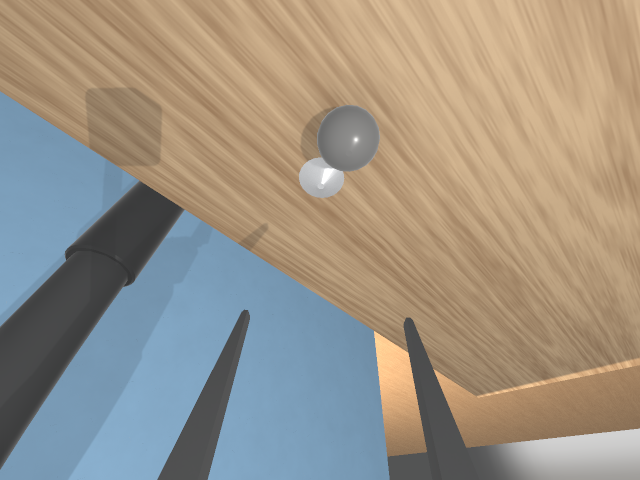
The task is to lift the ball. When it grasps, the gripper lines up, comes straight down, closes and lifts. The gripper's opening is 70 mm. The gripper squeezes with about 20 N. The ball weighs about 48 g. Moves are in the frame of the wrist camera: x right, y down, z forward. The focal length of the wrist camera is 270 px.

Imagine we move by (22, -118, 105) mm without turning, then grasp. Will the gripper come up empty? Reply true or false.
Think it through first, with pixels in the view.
Open fingertips: (307, 139) and (391, 141)
Their height above the table: 33 mm
Way in: clear.
The fingers overlap it by 20 mm from their tips.
Width at the pads: 50 mm
Once gripped, the pads press on it about 10° from head-on.
Weight: about 48 g
Center of mass: (347, 139), 2 mm horizontally from the middle of where it's gripped
The pads can hold that.
Answer: false
